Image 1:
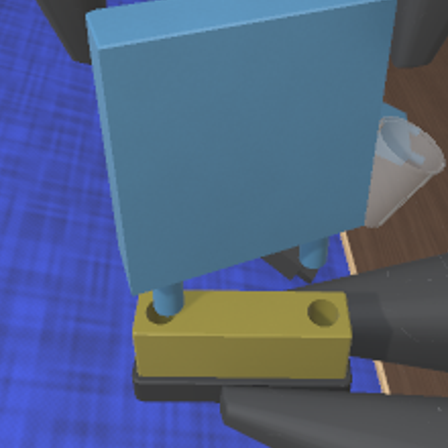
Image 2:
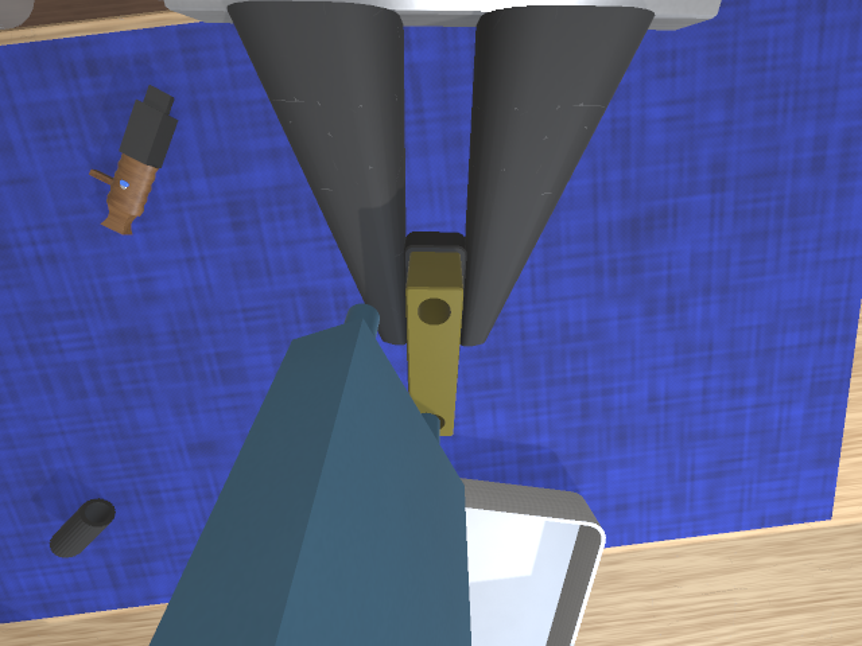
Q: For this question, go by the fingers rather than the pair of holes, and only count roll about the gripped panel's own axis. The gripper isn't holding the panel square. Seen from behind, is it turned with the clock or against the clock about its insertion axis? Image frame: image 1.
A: It's turned against the clock.

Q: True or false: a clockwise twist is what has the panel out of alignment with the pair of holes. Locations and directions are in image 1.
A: False

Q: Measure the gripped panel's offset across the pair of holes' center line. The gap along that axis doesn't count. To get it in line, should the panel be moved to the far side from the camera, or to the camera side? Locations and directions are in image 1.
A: To the camera side, 8.1 mm.
